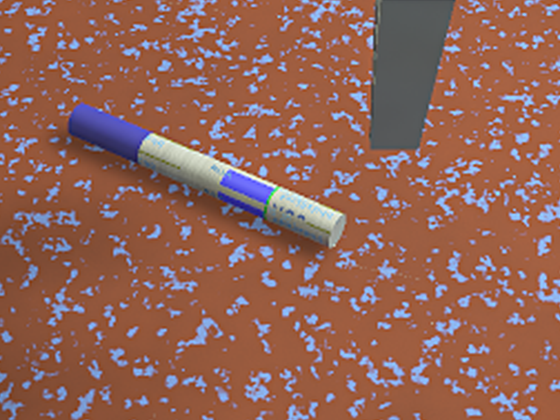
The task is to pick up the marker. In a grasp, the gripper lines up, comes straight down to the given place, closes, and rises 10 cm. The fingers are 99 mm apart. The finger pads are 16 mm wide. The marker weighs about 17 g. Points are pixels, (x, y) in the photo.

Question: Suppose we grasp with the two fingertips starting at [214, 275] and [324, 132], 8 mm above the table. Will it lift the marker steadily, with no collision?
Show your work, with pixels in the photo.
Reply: Way in: clear.
The fingers overlap it by 8 mm from their tips.
Width at the pads: 15 mm
Once gripped, the pads press on it about 5° from head-on.
Weight: about 17 g
Center of mass: [201, 172], 37 mm horizontally from the middle of where it's gripped
The pads can hold that.
Answer: Yes
